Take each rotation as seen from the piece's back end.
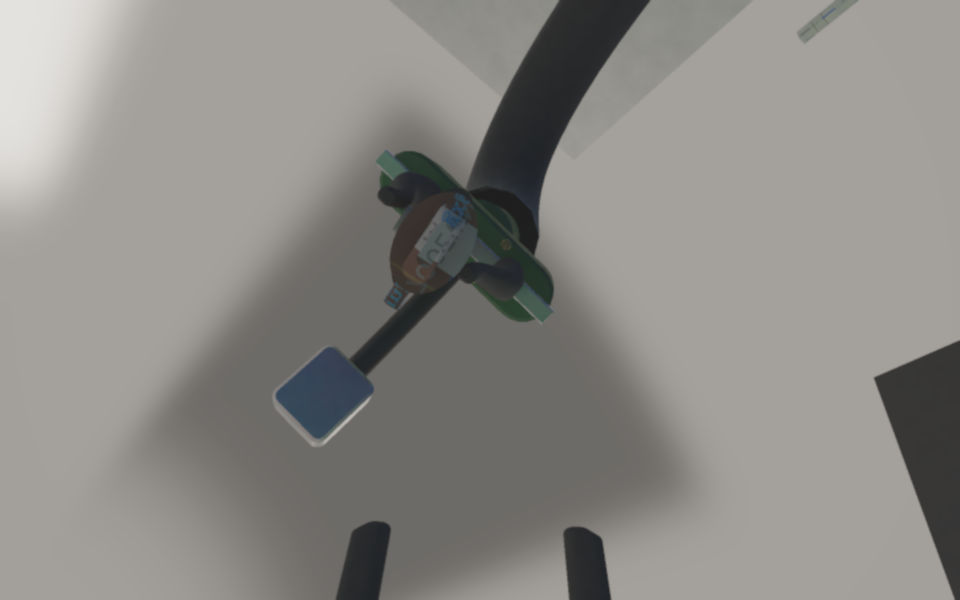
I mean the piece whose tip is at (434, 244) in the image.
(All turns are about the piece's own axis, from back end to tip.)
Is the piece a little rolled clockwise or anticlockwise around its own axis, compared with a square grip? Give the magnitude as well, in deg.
10° clockwise
